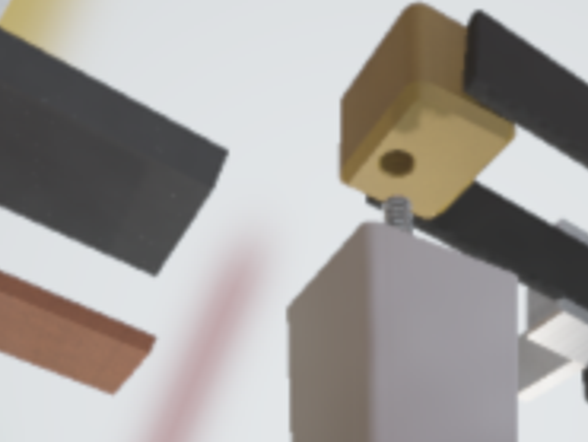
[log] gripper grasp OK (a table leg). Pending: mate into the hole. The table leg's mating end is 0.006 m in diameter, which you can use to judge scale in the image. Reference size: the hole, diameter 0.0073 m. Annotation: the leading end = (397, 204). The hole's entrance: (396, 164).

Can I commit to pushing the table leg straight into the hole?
Yes. It's lined up and straight, so slide it straight in.
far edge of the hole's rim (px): (397, 176)
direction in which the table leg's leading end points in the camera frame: [-0.01, -0.90, 0.44]
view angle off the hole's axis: 46.8°
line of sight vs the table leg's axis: 49.6°
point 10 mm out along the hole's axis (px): (397, 201)
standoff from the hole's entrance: 11 mm
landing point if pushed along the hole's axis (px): (396, 164)
